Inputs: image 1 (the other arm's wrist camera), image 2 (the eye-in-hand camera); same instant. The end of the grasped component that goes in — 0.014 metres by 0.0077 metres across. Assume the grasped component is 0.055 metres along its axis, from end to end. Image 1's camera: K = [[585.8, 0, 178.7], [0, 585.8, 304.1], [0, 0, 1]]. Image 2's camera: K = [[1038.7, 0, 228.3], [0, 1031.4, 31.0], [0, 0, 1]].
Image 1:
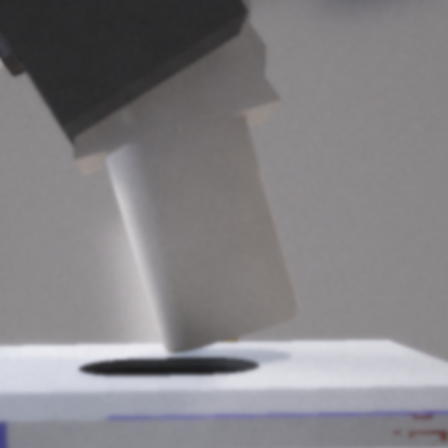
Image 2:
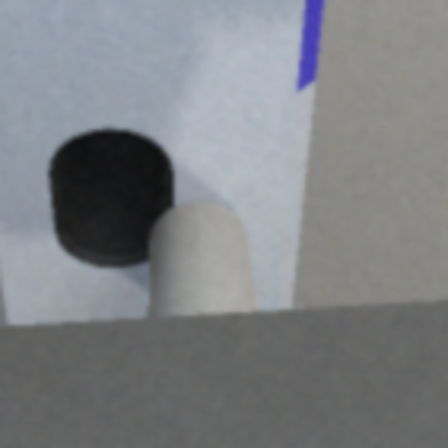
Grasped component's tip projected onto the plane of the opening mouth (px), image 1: [233, 352]
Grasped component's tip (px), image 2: [200, 272]
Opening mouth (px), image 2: [112, 202]
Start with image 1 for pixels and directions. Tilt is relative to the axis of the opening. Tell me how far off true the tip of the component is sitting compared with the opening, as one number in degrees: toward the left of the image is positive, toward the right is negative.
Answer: -16°
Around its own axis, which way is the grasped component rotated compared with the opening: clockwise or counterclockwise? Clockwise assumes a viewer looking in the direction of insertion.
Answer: Counterclockwise
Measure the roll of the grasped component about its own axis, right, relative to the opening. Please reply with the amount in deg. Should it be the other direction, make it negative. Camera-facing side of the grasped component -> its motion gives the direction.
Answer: +3
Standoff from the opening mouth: 2 mm
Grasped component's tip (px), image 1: [232, 332]
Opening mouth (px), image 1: [168, 365]
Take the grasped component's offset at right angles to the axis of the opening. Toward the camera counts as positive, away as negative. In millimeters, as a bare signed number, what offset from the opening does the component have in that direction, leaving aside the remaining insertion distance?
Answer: -7
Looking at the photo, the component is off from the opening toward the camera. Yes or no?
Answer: No
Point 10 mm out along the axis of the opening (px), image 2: [108, 307]
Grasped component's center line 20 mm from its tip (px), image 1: [174, 133]
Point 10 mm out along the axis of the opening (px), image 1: [166, 249]
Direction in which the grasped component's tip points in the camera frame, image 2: [-0.06, -0.37, 0.93]
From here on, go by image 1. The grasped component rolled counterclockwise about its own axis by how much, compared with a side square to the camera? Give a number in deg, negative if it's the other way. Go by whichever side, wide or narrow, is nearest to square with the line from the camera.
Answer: +6
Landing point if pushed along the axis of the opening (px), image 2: [199, 253]
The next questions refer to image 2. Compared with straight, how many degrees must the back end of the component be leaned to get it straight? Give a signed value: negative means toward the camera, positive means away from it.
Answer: +16°
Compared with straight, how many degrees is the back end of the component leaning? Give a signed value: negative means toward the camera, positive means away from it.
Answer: -16°
